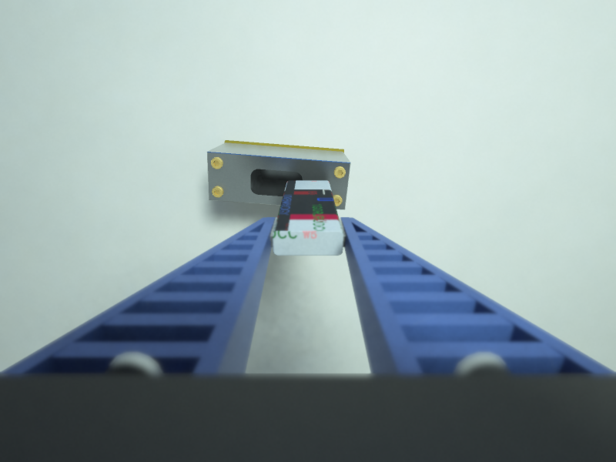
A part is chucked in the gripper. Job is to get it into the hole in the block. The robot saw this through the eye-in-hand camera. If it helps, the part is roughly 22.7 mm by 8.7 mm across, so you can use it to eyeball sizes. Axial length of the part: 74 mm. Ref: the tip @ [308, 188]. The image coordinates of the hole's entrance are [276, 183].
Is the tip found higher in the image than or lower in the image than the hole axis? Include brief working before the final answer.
Tip at [308, 188], hole at [276, 183]
Gap along the axis ≈ 6.4 mm
Pushed straight in, it lands at [308, 185]
Its miss has a component of 2.2 px toward the bottom of the picture
Scale that way ≈ 1.79 px/mm
Offset = 2.2 / 1.79 = 1.2 mm
Final answer: lower
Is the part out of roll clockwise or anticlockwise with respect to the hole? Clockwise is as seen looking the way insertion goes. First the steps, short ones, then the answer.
Across its tip, its midline runs from [286, 188] to [329, 188]
Matched to the hole, that would run from [286, 186] to [329, 190]
So it's rolled about 4° anticlockwise
Final answer: anticlockwise
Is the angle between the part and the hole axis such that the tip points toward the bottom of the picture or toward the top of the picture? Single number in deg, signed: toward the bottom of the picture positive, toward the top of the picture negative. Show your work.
Tip at [308, 188]
50 mm back along its center line: [308, 219]
If it were straight, that would be at [307, 219]
The difference has a component of 0.3 px toward the top of the picture
At about 2.42 px/mm, that's 0.3 / 2.42 = 0.1 mm
Its tail end leans asin(0.1 / 50) = 0° that way
Final answer: 0
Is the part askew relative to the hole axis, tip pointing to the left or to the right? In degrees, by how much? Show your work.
Tip at [308, 188]
50 mm back along its center line: [308, 219]
If it were straight, that would be at [307, 219]
The difference has a component of 0.0 px to the right
At about 2.56 px/mm, that's 0.0 / 2.56 = 0.0 mm
Its tail end leans asin(0.0 / 50) = 0° that way
Final answer: 0°
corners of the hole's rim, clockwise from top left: [250, 168], [303, 172], [301, 197], [250, 194]
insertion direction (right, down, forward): [0.00, -0.36, 0.93]
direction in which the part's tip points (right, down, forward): [0.00, -0.36, 0.93]
